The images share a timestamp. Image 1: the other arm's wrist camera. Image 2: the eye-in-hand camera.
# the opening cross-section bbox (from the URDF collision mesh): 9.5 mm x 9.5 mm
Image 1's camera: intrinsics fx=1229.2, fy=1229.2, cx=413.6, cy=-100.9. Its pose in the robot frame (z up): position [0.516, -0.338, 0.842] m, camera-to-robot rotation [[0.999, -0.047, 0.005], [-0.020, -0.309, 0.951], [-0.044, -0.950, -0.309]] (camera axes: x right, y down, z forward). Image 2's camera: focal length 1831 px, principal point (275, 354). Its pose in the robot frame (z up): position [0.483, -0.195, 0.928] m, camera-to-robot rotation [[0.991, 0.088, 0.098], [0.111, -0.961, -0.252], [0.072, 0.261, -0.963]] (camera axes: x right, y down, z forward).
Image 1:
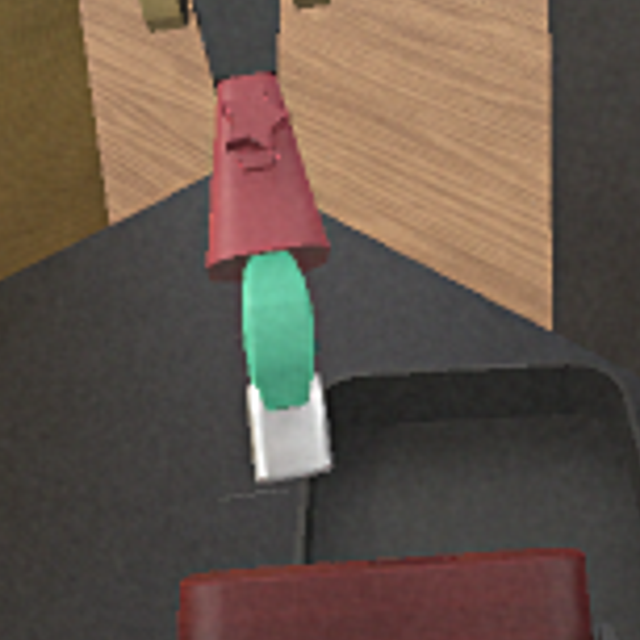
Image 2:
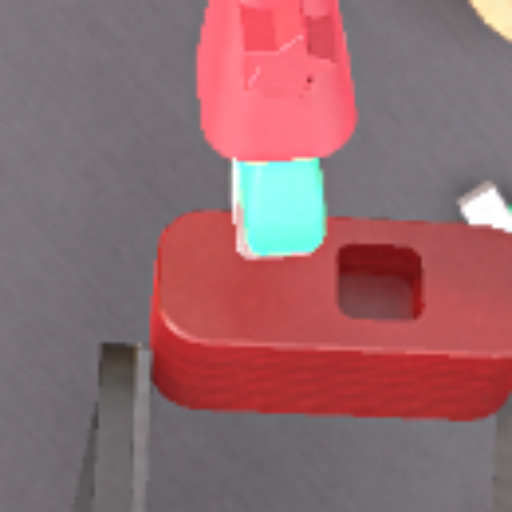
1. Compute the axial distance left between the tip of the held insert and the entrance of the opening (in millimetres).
9 mm
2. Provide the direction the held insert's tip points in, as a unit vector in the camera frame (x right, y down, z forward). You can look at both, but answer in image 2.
[0.00, 0.49, 0.87]
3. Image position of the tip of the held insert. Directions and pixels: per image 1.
(294, 476)
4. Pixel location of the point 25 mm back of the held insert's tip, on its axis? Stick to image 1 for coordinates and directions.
(266, 246)
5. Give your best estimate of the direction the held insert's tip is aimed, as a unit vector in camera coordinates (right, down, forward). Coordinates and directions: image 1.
[0.17, 0.88, -0.44]
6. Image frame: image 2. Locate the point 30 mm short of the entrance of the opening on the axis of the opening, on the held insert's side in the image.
(431, 121)
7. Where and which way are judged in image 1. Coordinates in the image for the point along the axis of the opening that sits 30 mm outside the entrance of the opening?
(396, 269)
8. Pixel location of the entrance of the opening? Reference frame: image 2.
(379, 281)
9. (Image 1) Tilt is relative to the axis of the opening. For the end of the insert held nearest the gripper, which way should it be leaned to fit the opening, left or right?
right
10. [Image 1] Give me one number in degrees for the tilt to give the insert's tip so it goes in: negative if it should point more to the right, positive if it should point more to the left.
+6.4°
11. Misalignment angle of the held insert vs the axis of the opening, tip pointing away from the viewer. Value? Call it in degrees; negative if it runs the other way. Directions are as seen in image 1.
-1.6
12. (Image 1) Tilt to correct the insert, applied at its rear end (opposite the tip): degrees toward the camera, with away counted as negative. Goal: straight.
1.6°
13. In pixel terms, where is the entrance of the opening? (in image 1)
(412, 561)
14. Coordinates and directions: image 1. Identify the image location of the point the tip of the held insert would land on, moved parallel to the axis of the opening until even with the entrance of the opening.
(296, 568)
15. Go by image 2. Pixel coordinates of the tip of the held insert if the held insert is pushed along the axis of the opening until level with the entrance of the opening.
(266, 268)
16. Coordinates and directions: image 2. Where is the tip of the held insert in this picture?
(275, 225)
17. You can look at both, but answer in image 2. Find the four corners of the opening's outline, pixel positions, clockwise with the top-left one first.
(335, 242), (421, 246), (425, 322), (337, 318)
